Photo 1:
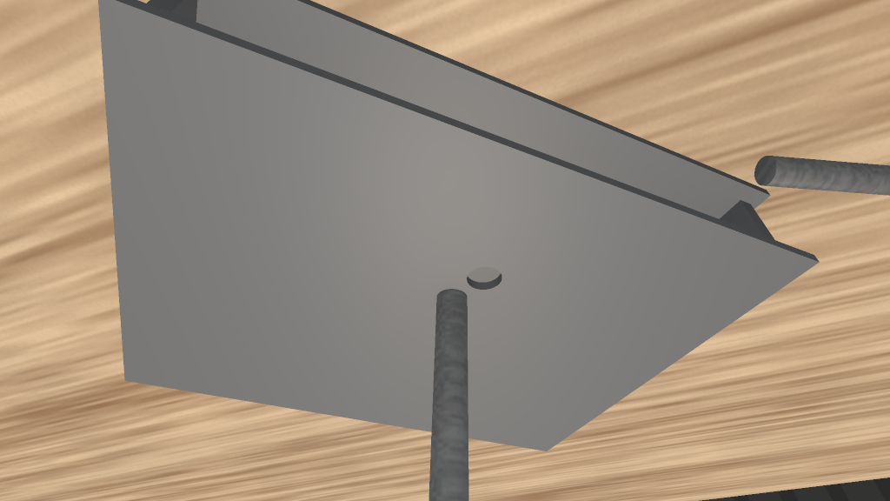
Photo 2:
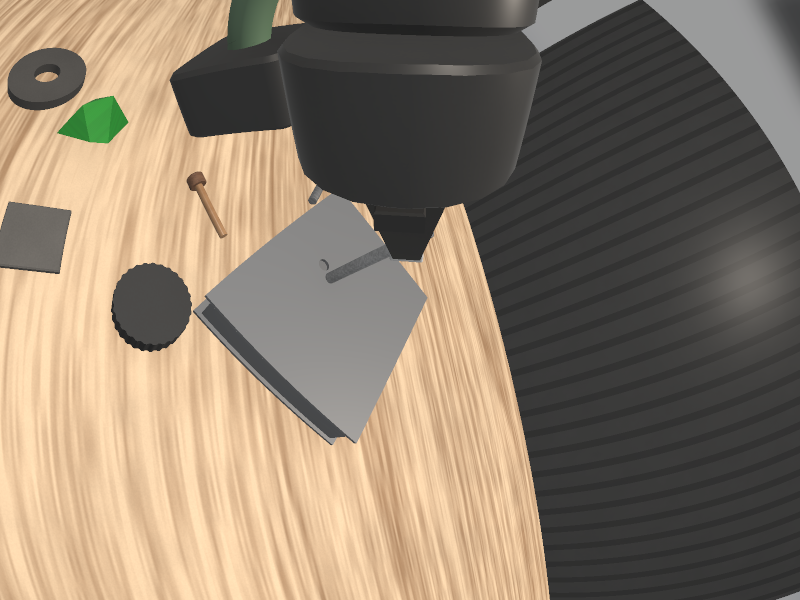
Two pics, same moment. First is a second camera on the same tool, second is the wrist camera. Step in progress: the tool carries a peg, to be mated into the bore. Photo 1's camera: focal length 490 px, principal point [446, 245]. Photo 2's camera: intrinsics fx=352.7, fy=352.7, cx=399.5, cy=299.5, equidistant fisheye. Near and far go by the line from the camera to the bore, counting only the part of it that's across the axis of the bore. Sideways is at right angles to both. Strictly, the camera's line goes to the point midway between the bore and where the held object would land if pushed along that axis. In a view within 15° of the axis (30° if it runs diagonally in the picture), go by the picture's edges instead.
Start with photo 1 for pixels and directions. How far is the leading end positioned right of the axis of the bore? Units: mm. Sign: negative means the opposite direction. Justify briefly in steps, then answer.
Leading end at [452, 297], bore at [484, 278]
Gap along the axis ≈ 0.4 mm
Pushed straight in, it lands at [451, 295]
Its miss has a component of 33.3 px left
Scale that way ≈ 5.12 px/mm
Offset = 33.3 / 5.12 = 6.5 mm
Answer: -6.5

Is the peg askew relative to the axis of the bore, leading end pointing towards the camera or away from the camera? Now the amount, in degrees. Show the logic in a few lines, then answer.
If it were straight, the peg would be seen about 52° from end-on
It's seen about 57° from end-on
Its back end leans 57 - 52 = 5° away from the camera, so its leading end points towards the camera
Answer: towards, 5°

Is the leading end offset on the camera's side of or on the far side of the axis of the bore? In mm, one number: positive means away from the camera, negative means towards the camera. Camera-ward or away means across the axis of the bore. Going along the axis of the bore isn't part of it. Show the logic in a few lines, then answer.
Photo 1: leading end at [452, 297], bore at [484, 278]
Photo 2: leading end at [329, 278], bore at [323, 264]
Let g be the gap along the axis, d the offset away from photo 1's camera, and s the offset to the right in photo 1
s ≈ -6.5 mm
In photo 1 it looks 3.2 mm out along the axis: 0.77 g + 0.64 d + 0.03 s = 3.2
In photo 2 it looks 7.6 mm across the axis (down is positive): 0.82 d - 0.58 s = 7.6
Solving: g = 0.5 mm, d = 4.7 mm
Answer: +4.7

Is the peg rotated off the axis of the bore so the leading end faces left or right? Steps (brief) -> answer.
Leading end at [452, 297]
30 mm back along its center line: [449, 455]
If it were straight, that would be at [456, 449]
The difference has a component of 7.6 px left
At about 6.33 px/mm, that's 7.6 / 6.33 = 1.2 mm
Its back end leans asin(1.2 / 30) = 2° that way, so its leading end points right
Answer: right

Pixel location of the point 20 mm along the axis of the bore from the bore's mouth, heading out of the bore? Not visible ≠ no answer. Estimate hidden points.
[492, 372]

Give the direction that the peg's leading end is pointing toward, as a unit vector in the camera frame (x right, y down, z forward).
[0.02, -0.77, 0.63]

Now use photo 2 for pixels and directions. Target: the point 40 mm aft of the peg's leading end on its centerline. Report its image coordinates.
[386, 250]

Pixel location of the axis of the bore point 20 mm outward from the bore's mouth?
[347, 248]

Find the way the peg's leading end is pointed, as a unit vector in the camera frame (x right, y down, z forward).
[-0.77, 0.28, 0.57]

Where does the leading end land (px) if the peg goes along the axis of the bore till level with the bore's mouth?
[329, 278]
